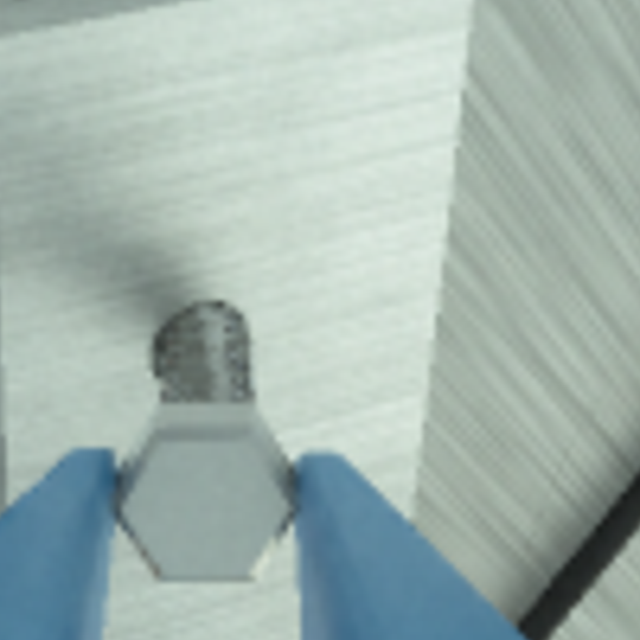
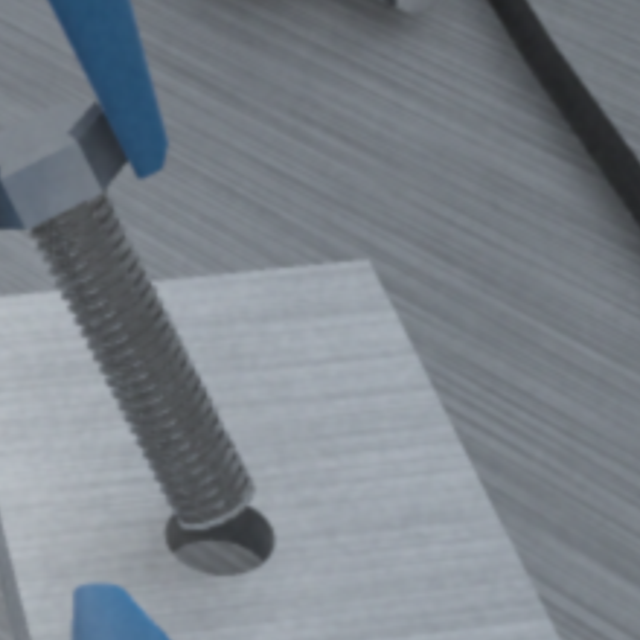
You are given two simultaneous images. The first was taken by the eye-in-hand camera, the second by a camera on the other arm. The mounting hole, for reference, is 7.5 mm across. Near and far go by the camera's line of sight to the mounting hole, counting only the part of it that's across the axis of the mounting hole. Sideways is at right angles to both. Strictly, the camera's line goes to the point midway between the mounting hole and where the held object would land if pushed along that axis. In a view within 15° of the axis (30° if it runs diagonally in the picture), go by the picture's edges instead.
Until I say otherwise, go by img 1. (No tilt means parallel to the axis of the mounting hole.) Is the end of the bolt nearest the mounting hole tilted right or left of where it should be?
right

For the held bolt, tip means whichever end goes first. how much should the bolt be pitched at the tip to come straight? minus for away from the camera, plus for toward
+31°

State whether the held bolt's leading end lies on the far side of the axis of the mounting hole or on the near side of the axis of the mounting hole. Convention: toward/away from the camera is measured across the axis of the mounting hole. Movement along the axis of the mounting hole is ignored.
near side

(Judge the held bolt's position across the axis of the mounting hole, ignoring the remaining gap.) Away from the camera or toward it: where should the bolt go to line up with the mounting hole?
Away from it
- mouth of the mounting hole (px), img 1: [198, 345]
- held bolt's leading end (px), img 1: [208, 344]
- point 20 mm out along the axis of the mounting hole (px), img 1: [327, 533]
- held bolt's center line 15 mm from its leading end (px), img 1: [207, 420]
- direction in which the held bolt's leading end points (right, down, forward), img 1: [0.02, -0.18, 0.98]
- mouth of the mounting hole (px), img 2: [219, 536]
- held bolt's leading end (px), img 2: [217, 506]
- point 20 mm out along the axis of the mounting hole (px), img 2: [240, 305]
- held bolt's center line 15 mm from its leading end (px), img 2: [122, 319]
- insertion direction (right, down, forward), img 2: [0.00, 0.82, 0.57]
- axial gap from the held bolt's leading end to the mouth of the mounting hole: 1.6 mm
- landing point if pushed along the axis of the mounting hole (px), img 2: [216, 523]
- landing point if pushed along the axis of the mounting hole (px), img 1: [199, 331]
